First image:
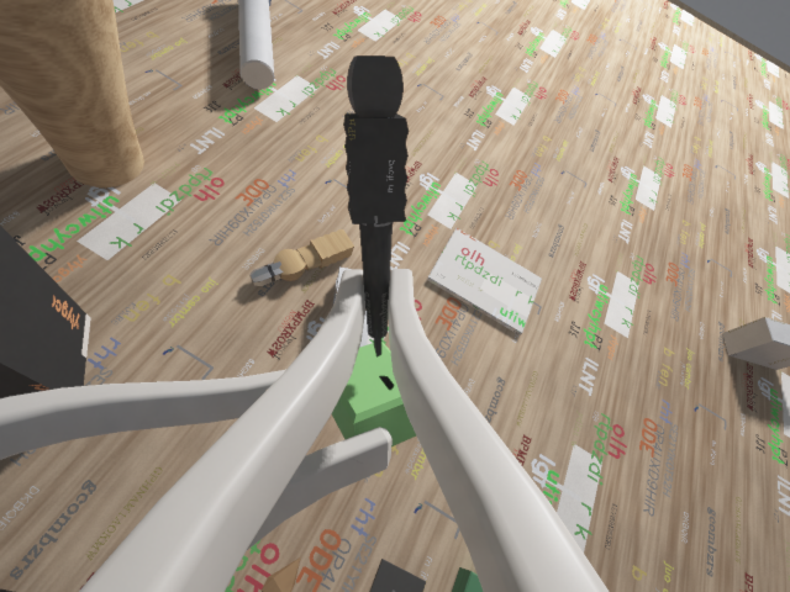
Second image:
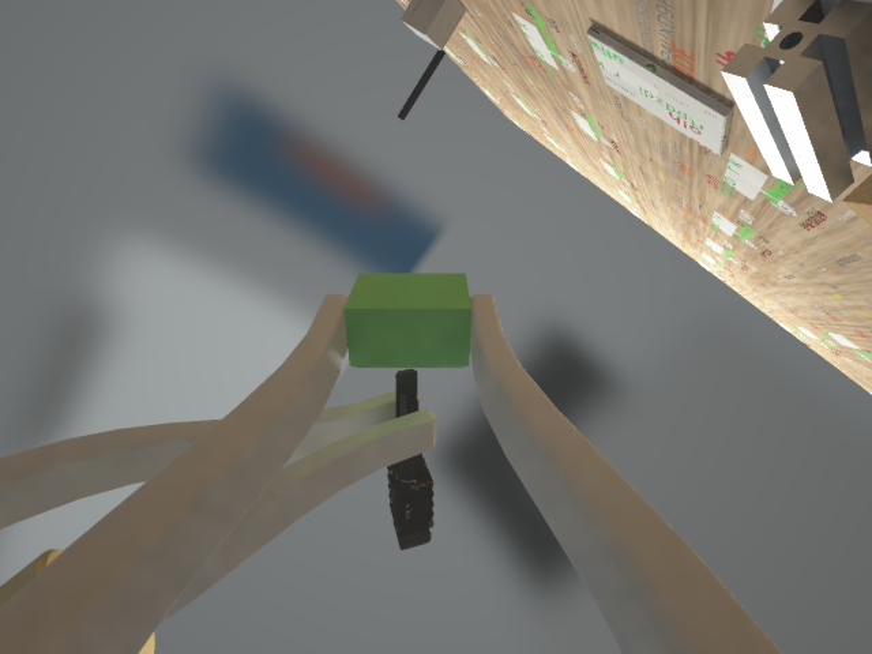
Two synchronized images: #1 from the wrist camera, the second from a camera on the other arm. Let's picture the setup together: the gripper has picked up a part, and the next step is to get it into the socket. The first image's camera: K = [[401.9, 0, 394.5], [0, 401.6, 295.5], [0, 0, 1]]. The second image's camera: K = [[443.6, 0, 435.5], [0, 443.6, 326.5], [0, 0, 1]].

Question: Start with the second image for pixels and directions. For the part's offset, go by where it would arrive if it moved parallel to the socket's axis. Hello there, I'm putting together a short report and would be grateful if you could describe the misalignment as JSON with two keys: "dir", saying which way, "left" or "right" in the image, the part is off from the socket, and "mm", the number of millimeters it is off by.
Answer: {"dir": "right", "mm": 3.7}
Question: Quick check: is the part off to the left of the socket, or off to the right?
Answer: It's off to the right.
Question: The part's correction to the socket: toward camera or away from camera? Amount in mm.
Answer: Away from camera, 1.2 mm.
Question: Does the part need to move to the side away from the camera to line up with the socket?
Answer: Yes
